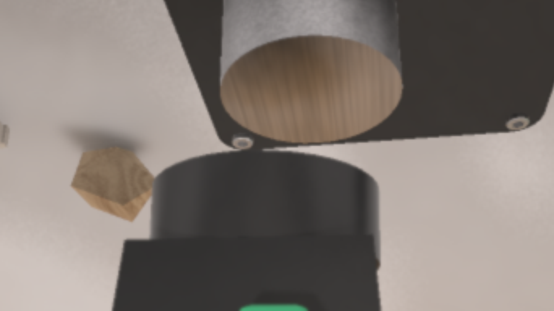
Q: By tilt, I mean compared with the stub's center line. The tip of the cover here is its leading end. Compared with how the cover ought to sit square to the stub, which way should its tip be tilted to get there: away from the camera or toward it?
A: Away from the camera
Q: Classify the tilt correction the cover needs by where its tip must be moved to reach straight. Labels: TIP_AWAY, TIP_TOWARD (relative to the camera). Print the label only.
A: TIP_AWAY
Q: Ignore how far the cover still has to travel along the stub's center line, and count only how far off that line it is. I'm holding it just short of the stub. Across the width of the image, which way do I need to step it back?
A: To the right.
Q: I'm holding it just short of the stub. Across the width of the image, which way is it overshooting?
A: To the left.
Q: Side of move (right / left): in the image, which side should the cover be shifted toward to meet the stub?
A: Right
